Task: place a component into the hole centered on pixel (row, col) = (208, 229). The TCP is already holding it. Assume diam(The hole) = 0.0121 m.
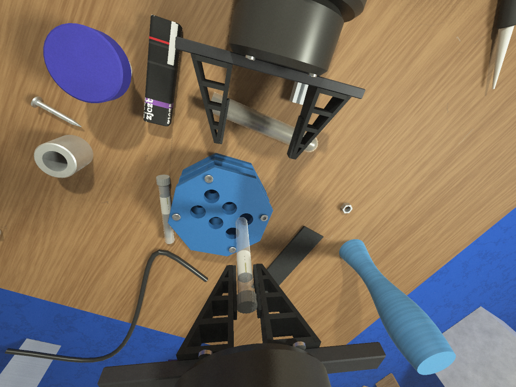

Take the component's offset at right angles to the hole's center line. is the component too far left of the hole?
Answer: no

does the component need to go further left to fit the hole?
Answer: yes

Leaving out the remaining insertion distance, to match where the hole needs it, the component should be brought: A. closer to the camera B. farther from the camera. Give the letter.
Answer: A

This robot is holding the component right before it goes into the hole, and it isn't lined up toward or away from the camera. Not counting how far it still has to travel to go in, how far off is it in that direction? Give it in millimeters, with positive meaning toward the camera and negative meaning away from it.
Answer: -4.0 mm

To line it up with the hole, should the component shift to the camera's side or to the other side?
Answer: the camera's side

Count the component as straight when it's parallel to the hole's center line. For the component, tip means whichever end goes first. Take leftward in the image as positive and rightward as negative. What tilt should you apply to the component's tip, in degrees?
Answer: 2.2°

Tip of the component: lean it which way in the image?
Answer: Left

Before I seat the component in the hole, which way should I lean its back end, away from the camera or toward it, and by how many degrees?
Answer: Toward the camera, by 5.0 degrees.

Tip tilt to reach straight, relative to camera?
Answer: 5.0° away from the camera.
